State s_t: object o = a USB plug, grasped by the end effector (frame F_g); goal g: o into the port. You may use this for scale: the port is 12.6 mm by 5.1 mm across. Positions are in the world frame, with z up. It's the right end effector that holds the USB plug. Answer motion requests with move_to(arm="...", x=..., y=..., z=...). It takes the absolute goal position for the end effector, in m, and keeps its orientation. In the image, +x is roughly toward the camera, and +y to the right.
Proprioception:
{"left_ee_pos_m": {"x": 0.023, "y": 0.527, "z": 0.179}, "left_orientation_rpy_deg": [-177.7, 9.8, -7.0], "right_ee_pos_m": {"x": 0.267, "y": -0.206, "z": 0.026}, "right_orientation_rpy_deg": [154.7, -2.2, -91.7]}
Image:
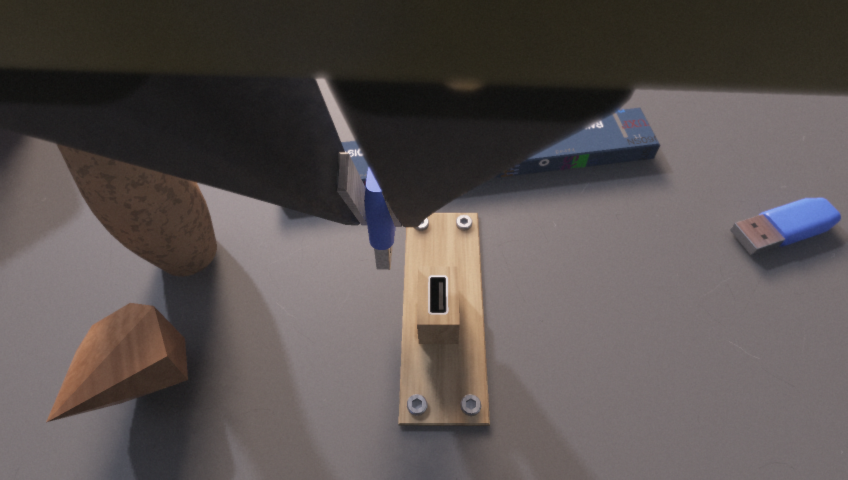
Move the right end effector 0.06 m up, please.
move_to(arm="right", x=0.267, y=-0.206, z=0.086)

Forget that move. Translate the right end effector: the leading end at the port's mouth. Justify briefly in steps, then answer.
Now at {"x": 0.267, "y": -0.206, "z": 0.026}
Move by {"x": 0.014, "y": 0.017, "z": -0.002}
x: 0.267 + 0.014 = 0.281
y: -0.206 + 0.017 = -0.189
z: 0.026 - 0.002 = 0.024
Final answer: move_to(arm="right", x=0.281, y=-0.189, z=0.024)
